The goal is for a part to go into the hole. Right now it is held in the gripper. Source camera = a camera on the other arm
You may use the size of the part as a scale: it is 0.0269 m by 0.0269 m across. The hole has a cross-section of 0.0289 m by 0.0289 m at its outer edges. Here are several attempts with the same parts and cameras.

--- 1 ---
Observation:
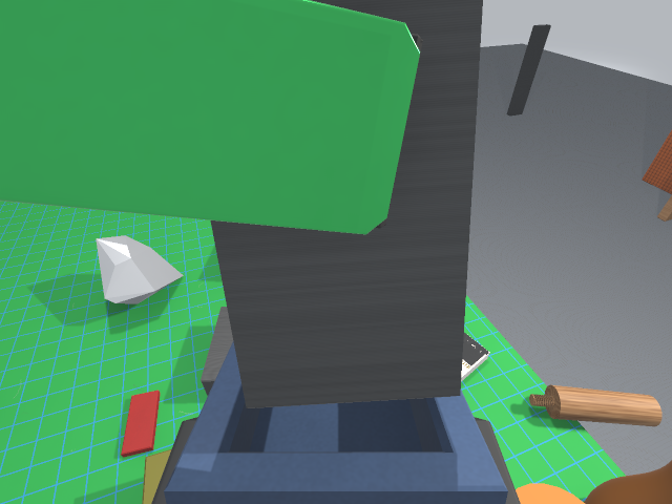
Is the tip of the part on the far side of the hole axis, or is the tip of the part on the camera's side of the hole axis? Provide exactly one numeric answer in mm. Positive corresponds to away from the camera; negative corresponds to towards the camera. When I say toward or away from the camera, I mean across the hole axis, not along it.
-1.4
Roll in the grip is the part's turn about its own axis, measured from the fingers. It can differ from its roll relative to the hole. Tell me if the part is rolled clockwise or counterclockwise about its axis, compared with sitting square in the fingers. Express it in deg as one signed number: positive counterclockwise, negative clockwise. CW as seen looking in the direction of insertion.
10
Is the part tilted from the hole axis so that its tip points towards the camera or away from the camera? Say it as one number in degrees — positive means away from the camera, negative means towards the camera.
0

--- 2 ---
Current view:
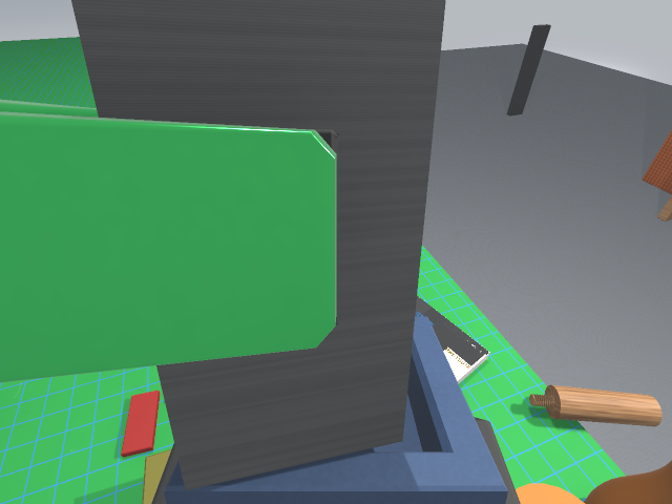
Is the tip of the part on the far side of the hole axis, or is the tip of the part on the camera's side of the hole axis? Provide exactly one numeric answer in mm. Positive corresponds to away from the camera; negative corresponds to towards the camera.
-4.6
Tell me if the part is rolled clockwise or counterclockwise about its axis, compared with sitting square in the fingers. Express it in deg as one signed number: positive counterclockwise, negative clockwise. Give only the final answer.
17
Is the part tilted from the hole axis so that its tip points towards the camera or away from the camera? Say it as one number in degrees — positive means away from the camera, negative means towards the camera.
3

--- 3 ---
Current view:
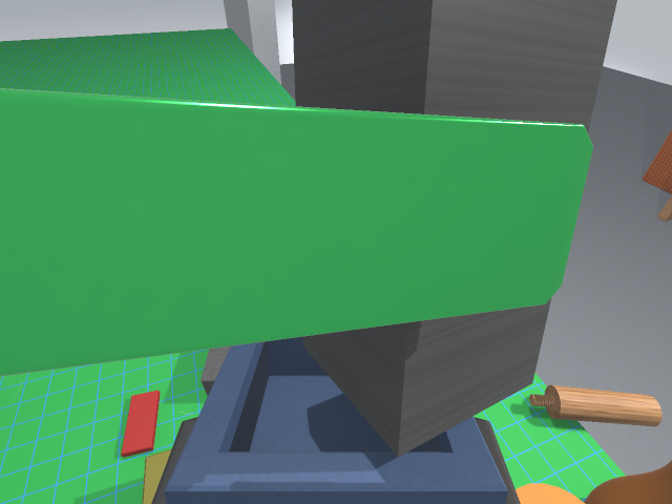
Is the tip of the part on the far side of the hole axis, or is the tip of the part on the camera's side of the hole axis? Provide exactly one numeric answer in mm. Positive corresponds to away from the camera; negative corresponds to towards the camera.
1.8
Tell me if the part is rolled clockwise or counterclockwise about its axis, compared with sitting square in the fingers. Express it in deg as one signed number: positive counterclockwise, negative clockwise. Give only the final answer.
30
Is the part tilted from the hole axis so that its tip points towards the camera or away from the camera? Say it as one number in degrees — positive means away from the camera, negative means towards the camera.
0

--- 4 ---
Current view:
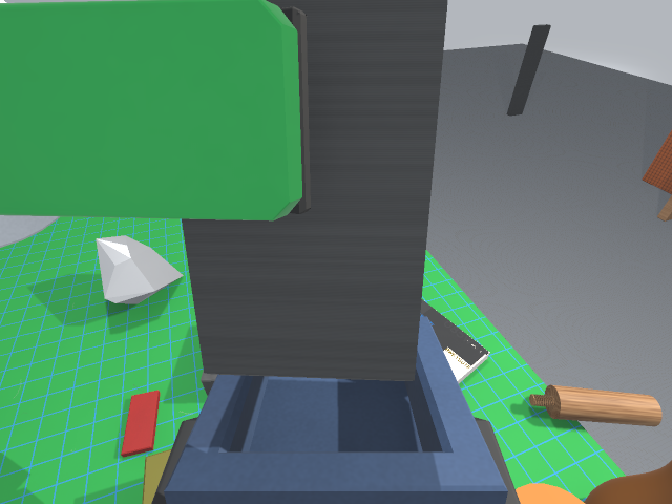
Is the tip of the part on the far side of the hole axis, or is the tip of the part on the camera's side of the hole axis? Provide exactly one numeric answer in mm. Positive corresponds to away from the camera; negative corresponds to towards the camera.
0.1
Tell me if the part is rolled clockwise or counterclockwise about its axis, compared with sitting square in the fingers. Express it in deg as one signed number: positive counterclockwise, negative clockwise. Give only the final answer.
22
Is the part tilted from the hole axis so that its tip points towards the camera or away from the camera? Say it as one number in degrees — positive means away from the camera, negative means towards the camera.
0

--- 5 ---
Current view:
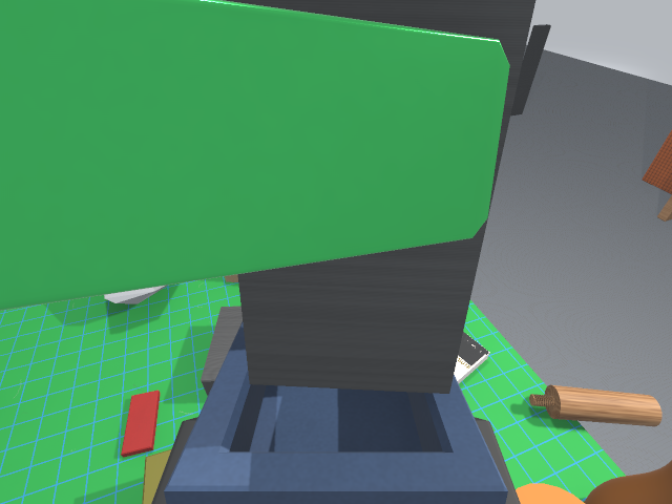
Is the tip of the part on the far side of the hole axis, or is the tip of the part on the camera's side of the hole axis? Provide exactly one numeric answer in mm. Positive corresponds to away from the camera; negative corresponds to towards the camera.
1.8
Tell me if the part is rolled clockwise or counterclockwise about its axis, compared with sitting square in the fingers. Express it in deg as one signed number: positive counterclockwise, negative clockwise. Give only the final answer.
-9
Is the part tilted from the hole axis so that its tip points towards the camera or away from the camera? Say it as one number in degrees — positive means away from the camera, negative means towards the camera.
6

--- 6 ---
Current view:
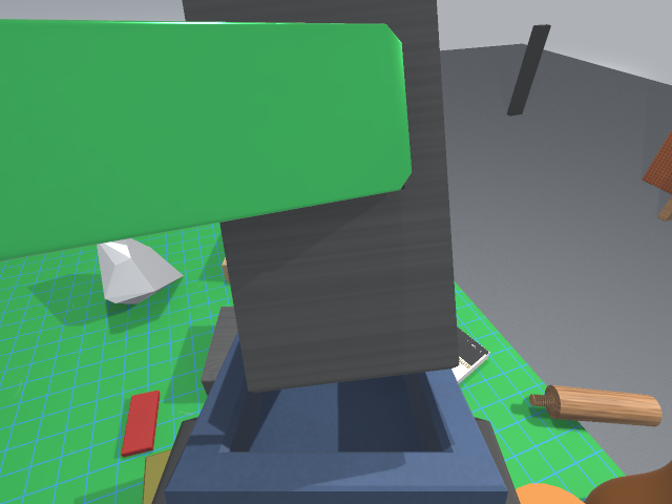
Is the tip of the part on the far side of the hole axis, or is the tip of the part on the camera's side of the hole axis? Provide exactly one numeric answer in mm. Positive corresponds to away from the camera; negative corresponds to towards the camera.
-0.5
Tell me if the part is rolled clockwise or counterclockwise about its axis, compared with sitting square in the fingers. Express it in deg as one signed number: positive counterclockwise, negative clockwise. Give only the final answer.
1
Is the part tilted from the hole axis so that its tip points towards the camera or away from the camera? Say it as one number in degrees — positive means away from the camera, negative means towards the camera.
-10
